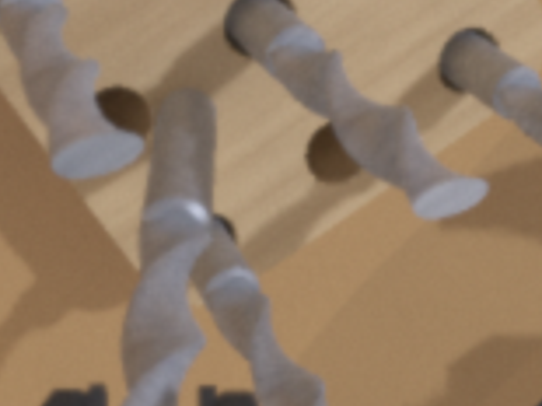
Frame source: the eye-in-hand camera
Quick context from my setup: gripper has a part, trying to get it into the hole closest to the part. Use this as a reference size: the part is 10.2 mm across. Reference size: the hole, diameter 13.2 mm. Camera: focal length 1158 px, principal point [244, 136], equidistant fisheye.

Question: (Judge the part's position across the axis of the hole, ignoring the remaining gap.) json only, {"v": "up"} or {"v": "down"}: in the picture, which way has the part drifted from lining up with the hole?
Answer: {"v": "up"}
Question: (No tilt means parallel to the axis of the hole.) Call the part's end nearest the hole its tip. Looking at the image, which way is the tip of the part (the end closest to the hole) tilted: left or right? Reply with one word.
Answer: right
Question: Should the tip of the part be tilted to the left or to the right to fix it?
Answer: The tip should be tilted to the left.
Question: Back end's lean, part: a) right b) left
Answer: b
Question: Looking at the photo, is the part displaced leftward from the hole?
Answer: No
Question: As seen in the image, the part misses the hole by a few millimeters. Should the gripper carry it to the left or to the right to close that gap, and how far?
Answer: To the left, 12.3 mm
